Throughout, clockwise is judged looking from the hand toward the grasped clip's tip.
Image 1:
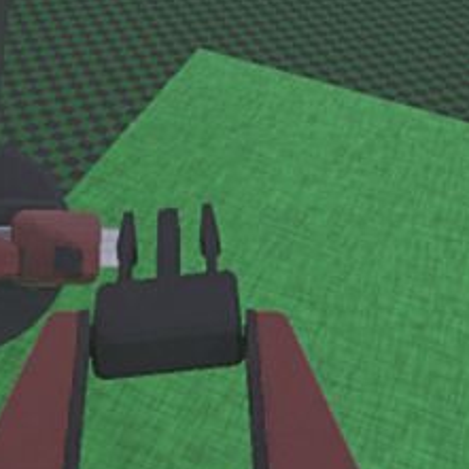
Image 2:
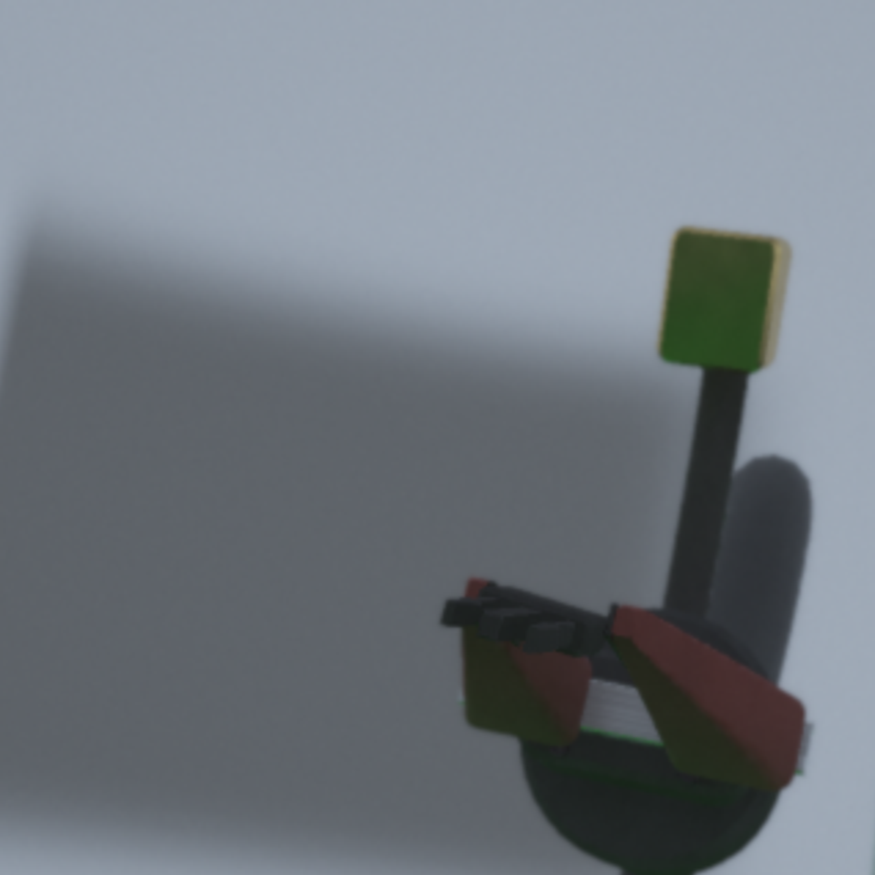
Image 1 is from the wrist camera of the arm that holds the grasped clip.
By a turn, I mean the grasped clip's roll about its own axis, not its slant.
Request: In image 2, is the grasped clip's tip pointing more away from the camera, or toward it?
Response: Toward
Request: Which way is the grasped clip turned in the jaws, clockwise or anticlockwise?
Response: Anticlockwise
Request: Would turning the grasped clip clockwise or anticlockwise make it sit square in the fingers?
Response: Clockwise
